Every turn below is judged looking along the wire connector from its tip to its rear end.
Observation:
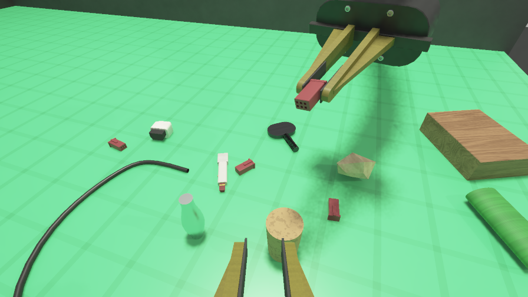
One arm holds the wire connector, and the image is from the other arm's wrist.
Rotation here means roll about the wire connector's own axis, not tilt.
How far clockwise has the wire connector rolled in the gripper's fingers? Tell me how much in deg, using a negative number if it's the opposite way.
-9
